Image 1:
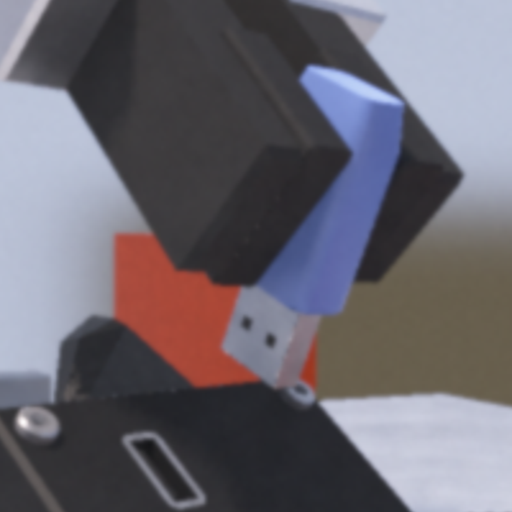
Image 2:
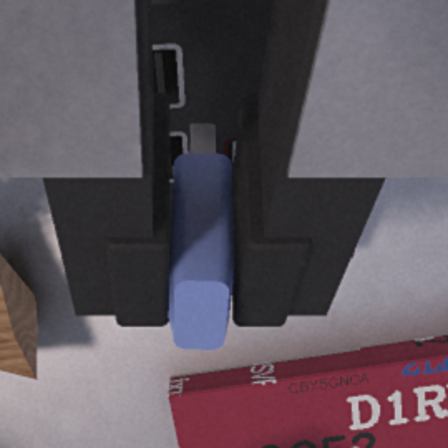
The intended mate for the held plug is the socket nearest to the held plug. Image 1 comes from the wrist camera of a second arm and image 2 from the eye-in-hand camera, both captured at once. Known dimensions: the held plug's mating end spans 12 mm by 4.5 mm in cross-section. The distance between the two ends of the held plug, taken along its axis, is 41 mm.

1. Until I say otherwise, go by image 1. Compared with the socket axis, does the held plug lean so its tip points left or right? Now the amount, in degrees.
right, 12°
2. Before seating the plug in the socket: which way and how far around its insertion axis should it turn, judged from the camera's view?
counterclockwise 4°
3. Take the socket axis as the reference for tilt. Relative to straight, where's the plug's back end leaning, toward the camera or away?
It's leaning away from the camera.
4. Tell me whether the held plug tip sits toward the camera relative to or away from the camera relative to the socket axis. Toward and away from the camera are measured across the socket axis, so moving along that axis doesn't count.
away
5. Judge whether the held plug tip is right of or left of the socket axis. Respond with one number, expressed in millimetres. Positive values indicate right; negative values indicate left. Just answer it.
3.8
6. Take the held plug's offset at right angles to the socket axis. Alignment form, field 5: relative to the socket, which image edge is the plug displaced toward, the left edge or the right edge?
Right edge
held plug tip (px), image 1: [257, 368]
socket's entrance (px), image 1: [163, 469]
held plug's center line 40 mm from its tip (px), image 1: [352, 93]
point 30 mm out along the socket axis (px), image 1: [260, 311]
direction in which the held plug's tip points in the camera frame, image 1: [-0.29, 0.88, 0.38]
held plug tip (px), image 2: [201, 154]
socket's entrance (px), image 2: [164, 77]
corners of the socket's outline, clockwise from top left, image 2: [147, 49], [176, 48], [179, 103], [153, 104]
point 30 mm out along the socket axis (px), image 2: [159, 206]
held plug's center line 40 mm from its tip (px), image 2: [200, 311]
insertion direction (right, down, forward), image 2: [0.03, -0.91, 0.42]
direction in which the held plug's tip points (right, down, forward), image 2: [0.03, -0.77, 0.64]
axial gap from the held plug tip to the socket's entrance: 19.0 mm
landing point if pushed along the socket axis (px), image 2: [202, 75]
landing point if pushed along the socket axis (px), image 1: [198, 463]
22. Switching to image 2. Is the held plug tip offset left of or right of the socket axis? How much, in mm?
right, 7.0 mm
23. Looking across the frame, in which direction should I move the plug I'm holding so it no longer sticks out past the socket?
To the left.
